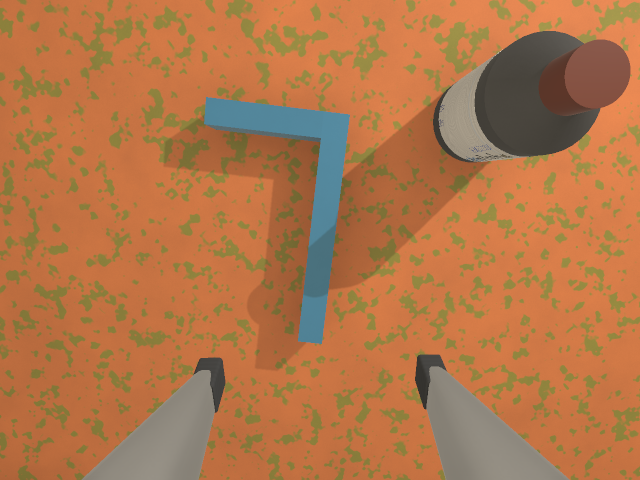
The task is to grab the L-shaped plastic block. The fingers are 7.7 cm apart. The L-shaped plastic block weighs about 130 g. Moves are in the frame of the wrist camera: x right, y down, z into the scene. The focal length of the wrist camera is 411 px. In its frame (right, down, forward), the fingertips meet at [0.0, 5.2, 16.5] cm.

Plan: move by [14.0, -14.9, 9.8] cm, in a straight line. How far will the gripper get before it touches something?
About 14.2 cm

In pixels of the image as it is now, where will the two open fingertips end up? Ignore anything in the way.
[478, 90] and [598, 88]

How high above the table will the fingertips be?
4.7 cm

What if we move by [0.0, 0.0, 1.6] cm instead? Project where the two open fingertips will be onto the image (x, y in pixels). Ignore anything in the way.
[232, 359] and [407, 356]

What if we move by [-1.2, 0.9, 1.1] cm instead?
[203, 383] and [382, 380]
